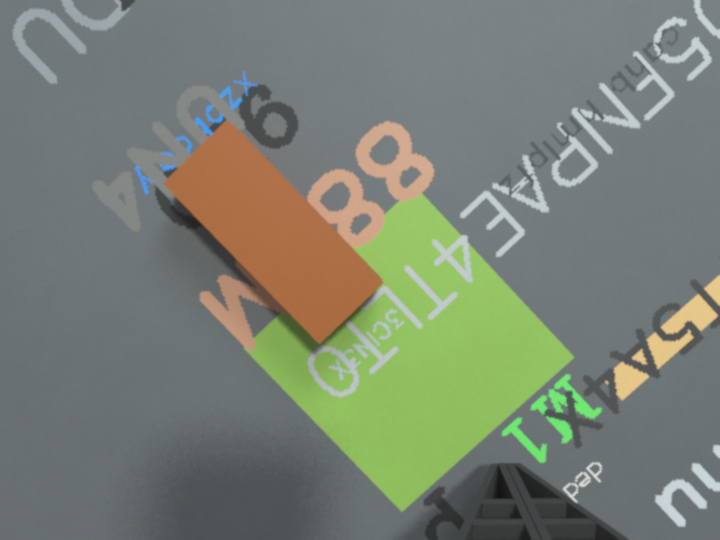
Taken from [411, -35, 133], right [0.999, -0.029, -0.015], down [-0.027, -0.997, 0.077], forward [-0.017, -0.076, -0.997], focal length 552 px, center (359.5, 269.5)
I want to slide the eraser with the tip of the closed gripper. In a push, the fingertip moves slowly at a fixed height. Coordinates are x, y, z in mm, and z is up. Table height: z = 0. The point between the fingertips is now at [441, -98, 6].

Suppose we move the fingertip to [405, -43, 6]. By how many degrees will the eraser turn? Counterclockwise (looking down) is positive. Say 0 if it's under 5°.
14
